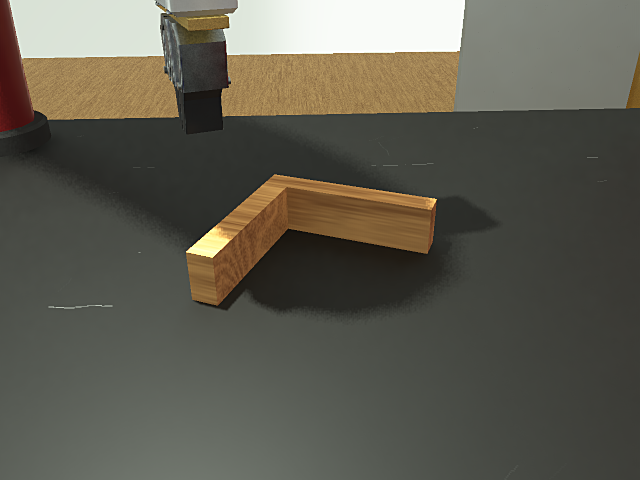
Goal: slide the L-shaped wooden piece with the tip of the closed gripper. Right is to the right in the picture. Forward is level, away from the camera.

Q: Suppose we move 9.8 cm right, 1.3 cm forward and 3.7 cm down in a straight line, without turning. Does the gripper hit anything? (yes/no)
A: no
